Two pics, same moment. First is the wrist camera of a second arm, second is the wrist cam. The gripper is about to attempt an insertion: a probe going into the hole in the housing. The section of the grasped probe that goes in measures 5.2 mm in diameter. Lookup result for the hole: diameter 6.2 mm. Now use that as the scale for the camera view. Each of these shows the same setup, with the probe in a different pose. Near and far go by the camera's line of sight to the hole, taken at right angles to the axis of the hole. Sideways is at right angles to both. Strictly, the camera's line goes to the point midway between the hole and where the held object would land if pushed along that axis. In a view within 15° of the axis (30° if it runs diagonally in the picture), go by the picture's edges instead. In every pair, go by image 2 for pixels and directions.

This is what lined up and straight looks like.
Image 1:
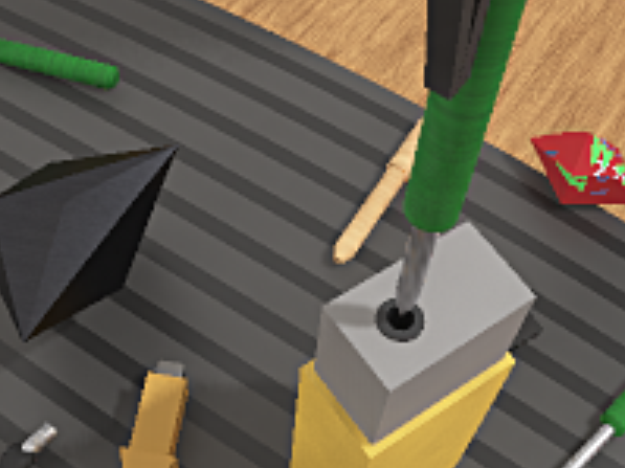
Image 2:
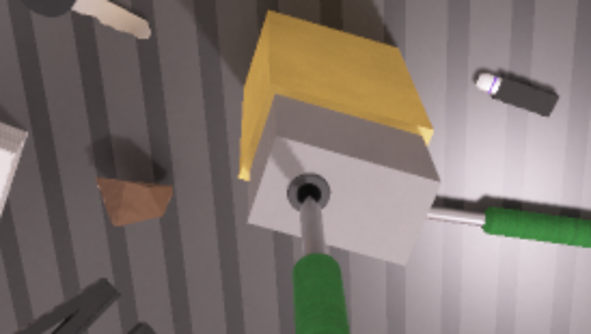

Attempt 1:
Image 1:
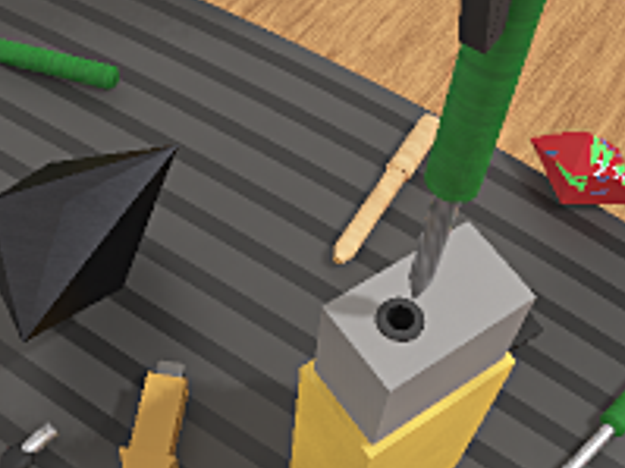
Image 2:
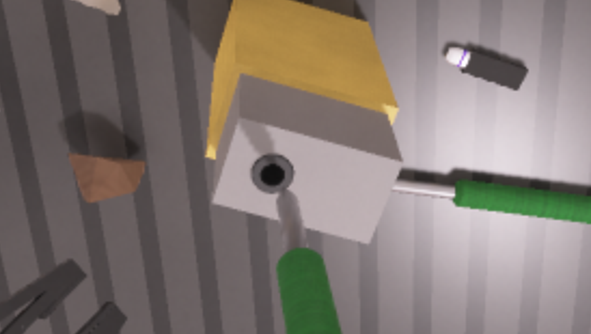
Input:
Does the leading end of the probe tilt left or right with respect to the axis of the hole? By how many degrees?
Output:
left, 3.4 degrees

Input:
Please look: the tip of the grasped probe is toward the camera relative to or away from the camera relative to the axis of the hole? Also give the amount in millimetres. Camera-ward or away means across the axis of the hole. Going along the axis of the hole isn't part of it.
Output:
away, 0.8 mm

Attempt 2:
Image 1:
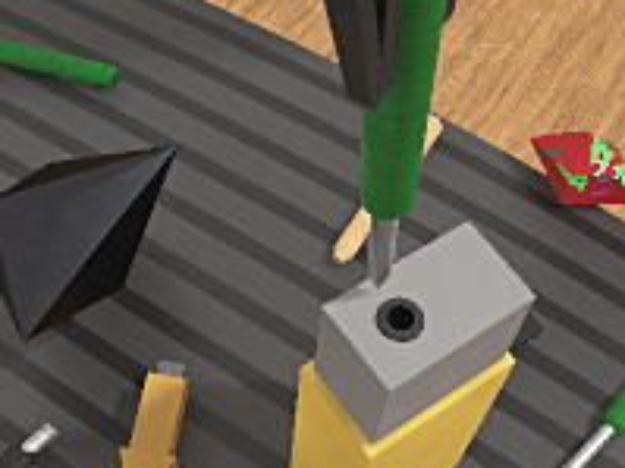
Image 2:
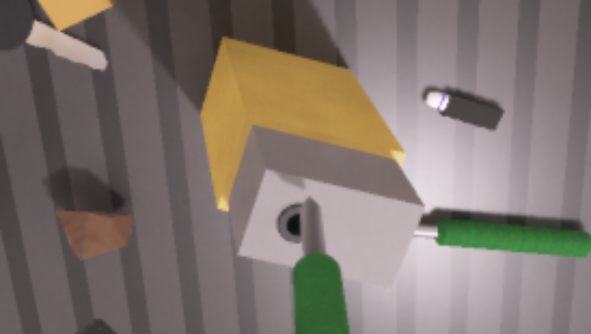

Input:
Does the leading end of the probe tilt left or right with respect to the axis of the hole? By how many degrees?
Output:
right, 6.5 degrees

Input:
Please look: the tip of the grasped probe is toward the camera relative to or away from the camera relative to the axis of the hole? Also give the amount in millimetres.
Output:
toward, 6.8 mm
